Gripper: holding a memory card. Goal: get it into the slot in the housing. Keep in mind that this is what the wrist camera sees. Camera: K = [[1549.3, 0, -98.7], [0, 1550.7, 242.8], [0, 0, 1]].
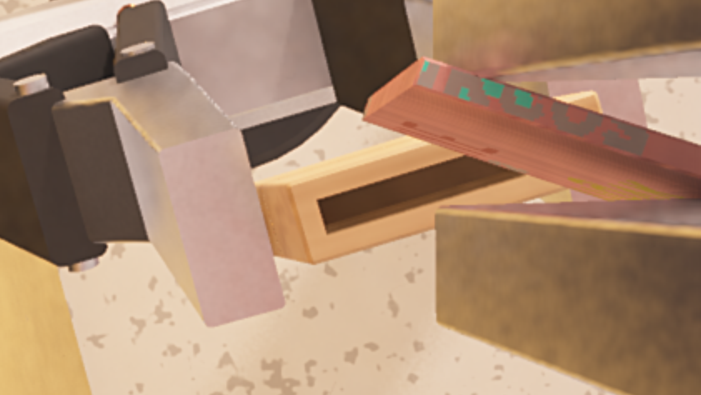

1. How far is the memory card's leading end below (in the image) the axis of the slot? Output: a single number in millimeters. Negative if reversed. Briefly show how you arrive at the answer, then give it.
Leading end at (501, 153), slot at (452, 178)
Gap along the axis ≈ 13.0 mm
Pushed straight in, it lands at (456, 157)
Its miss has a component of 20.8 px toward the top of the picture
Scale that way ≈ 10.6 px/mm
Offset = 20.8 / 10.6 = 2.0 mm
Answer: -2.0

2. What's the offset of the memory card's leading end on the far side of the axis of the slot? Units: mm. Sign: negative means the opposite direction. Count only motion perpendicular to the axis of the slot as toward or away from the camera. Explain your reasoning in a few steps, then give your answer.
Leading end at (501, 153), slot at (452, 178)
Gap along the axis ≈ 13.0 mm
Pushed straight in, it lands at (456, 157)
Its miss has a component of 4.3 px further from the camera
Scale that way ≈ 10.8 px/mm
Offset = 4.3 / 10.8 = 0.4 mm
Answer: 0.4

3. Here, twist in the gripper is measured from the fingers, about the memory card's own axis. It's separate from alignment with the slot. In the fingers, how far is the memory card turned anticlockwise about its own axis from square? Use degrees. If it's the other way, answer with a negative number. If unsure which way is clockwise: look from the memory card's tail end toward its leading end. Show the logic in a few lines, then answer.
Across its leading end, its midline runs from (497, 165) to (505, 142)
Square in the fingers, that would run from (501, 166) to (501, 141)
So it's rolled about 20° clockwise
Answer: -20

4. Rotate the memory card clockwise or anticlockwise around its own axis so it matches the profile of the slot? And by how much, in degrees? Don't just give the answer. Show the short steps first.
Across its leading end, its midline runs from (497, 165) to (505, 142)
Matched to the slot, that would run from (505, 165) to (497, 142)
So it's rolled about 36° clockwise
Answer: 36° anticlockwise

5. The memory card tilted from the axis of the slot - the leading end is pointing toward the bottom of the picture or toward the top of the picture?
down

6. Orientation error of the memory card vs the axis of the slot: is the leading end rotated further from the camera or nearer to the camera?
further

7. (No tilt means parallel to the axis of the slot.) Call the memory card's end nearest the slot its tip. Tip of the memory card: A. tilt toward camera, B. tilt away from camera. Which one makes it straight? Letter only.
A

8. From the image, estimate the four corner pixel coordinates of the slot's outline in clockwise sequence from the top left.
(316, 199), (580, 120), (591, 157), (327, 236)

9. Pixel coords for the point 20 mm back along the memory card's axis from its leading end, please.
(555, 139)

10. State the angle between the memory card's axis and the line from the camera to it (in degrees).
11

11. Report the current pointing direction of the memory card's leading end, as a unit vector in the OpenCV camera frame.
[0.18, 0.00, 0.98]
